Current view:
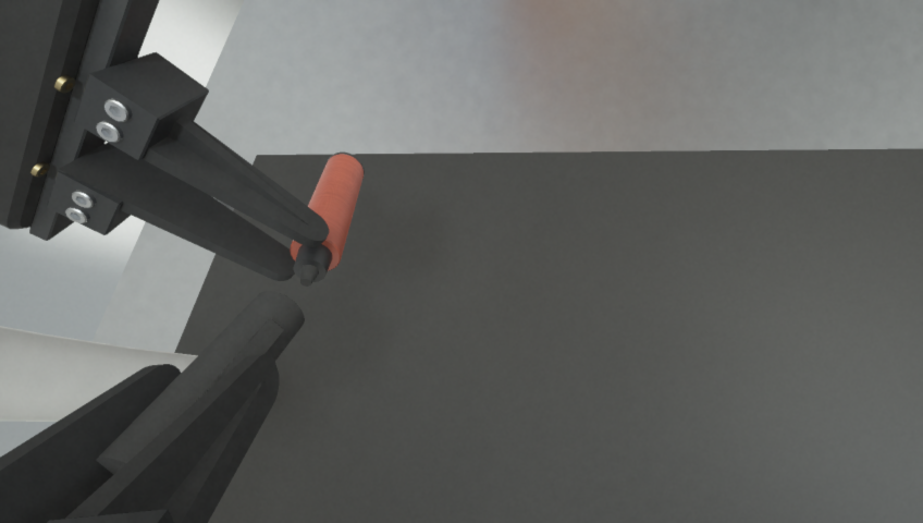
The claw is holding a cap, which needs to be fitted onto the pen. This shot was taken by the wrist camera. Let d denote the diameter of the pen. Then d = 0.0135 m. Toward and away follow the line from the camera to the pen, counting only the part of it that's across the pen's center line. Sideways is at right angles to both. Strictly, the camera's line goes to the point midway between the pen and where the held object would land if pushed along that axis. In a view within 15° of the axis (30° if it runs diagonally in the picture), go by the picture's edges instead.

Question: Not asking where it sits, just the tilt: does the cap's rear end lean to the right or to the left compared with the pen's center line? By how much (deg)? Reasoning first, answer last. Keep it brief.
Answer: Leading end at x=280, y=310
20 mm back along its center line: x=242, y=354
If it were straight, that would be at x=261, y=359
The difference has a component of 20.1 px to the left
At about 3.57 px/mm, that's 20.1 / 3.57 = 5.6 mm
Its rear end leans asin(5.6 / 20) = 16° that way, so its leading end points to the right
So: 16° left
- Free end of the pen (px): x=305, y=282
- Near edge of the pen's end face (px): x=307, y=279
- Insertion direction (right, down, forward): [-0.06, -0.66, 0.75]
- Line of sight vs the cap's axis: 57°
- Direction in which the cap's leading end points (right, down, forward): [0.21, -0.58, 0.79]
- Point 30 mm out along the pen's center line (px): x=282, y=348
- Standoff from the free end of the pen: 14.1 mm
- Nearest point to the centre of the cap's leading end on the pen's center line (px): x=295, y=310
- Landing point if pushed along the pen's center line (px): x=291, y=282
